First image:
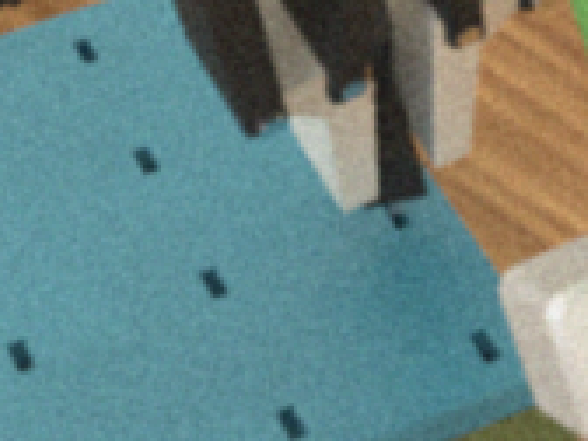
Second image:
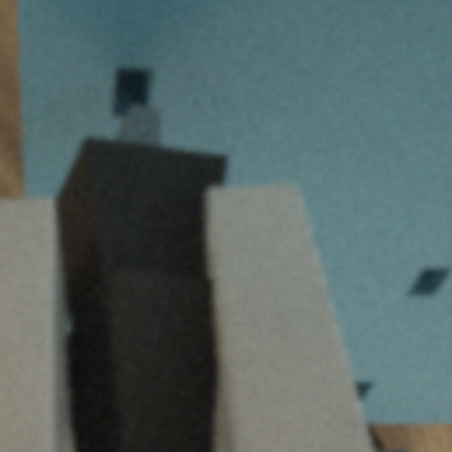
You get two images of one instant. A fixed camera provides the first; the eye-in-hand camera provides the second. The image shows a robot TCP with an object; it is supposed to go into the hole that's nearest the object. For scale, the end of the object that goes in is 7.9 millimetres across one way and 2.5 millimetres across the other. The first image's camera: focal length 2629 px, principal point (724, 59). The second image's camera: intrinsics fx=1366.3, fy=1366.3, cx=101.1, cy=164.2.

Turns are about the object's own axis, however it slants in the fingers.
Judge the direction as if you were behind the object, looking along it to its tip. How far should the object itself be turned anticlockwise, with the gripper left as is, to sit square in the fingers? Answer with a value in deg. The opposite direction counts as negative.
18
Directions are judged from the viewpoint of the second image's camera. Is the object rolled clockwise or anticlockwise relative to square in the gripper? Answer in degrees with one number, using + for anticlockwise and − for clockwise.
-18
